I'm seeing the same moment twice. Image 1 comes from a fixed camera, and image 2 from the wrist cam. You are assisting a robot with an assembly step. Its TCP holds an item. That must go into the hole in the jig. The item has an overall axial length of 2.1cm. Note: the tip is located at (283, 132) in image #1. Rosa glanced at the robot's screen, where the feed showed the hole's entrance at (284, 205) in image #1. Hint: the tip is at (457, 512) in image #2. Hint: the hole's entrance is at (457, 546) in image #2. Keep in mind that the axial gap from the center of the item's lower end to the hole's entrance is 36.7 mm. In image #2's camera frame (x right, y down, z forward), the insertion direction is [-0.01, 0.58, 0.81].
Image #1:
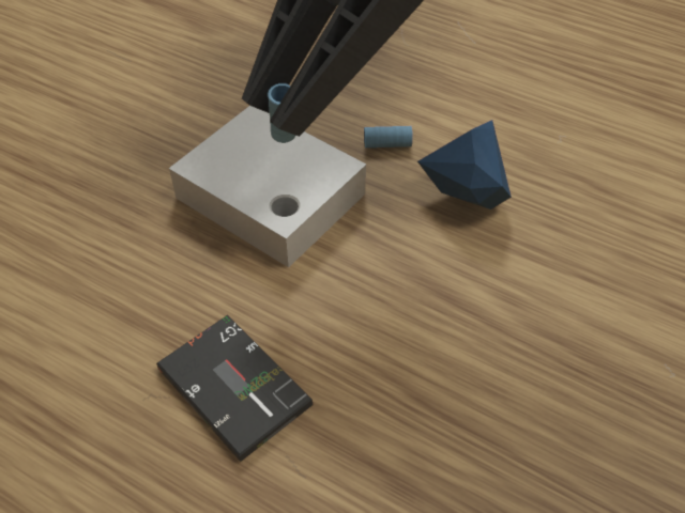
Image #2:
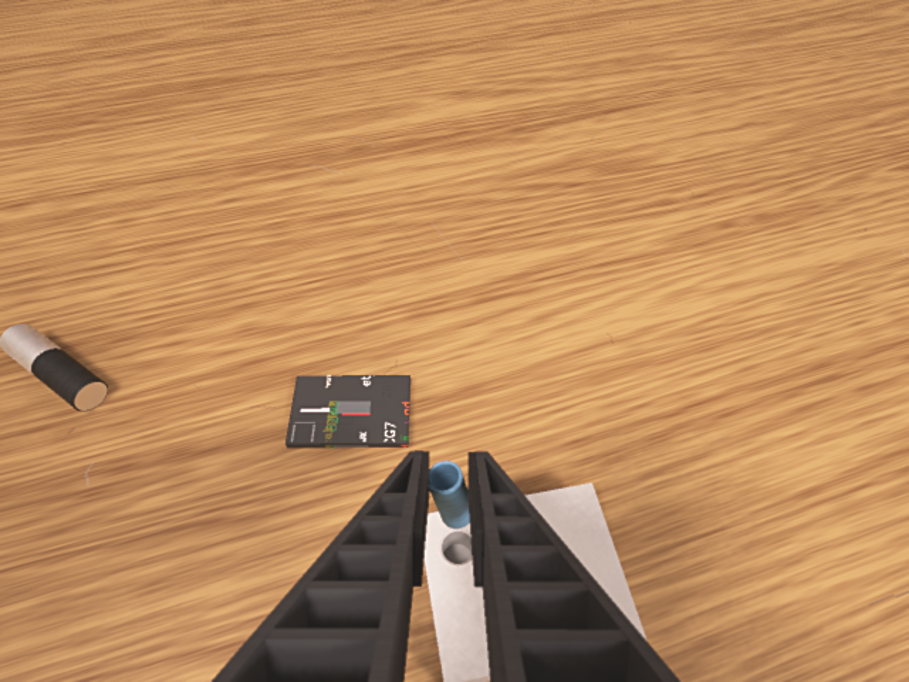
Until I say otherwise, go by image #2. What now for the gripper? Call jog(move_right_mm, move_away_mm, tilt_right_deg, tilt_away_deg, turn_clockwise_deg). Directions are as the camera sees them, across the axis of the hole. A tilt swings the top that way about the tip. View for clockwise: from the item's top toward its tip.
jog(0.7, 1.5, 10, -5, 0)
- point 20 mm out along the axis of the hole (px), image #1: (281, 167)
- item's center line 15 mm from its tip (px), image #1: (282, 104)
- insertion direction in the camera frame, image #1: [0.00, 0.64, 0.77]
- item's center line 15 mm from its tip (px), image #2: (448, 487)
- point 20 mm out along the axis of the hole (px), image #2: (459, 527)
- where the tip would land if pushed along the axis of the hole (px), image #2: (455, 551)
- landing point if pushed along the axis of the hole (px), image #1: (289, 204)
